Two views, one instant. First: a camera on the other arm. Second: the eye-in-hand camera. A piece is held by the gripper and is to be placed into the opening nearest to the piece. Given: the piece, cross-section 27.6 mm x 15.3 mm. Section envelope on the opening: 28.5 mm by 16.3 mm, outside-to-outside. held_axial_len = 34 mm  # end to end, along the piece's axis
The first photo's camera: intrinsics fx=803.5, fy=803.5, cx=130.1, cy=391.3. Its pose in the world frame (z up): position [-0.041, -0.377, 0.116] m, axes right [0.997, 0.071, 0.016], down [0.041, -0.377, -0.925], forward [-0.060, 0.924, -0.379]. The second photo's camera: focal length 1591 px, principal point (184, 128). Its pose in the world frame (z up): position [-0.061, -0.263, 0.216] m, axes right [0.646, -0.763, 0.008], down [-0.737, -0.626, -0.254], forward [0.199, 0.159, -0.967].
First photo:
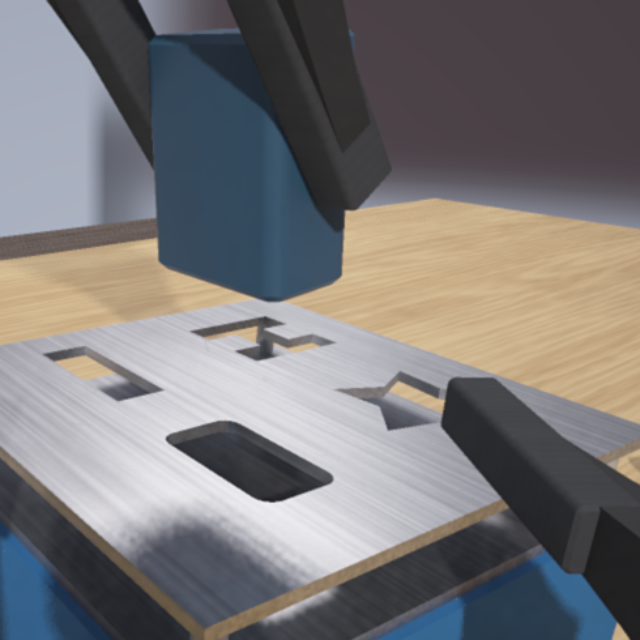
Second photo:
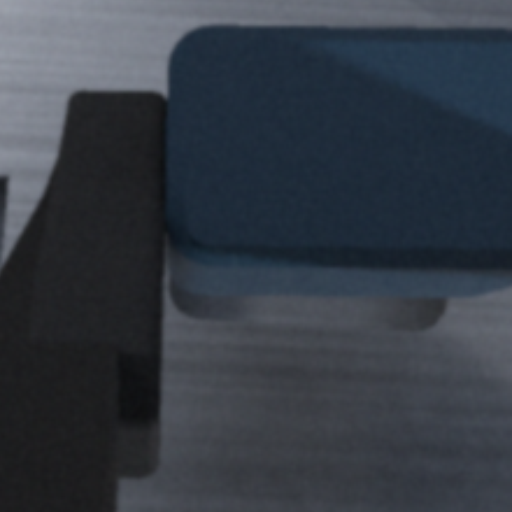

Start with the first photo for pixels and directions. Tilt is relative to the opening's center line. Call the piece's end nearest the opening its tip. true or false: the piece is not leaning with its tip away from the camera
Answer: false

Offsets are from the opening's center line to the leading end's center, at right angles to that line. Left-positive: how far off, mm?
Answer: 2.2 mm

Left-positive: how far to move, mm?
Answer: -2.2 mm

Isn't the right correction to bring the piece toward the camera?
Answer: No

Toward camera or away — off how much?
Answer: 1.1 mm toward the camera.

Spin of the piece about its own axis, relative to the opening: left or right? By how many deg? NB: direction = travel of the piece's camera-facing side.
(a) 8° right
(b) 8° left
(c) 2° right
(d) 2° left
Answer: c

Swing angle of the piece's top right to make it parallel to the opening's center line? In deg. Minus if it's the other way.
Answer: 4

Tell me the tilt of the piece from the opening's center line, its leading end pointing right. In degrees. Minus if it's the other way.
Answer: 4
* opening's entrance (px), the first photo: (245, 457)
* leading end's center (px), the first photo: (245, 274)
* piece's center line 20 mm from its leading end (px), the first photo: (245, 139)
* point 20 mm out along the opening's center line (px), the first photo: (254, 345)
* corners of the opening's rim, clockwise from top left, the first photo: (157, 436), (229, 417), (343, 479), (266, 506)
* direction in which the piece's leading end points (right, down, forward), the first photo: [0.06, 0.90, 0.43]
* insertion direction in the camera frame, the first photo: [-0.02, 0.93, 0.38]
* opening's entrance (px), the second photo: (309, 246)
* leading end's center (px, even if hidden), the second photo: (332, 204)
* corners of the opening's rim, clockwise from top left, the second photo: (175, 161), (449, 176), (447, 333), (166, 317)
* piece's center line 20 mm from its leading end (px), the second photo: (361, 173)
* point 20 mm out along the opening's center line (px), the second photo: (328, 206)
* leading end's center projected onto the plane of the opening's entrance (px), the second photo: (302, 268)
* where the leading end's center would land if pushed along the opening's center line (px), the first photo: (232, 459)
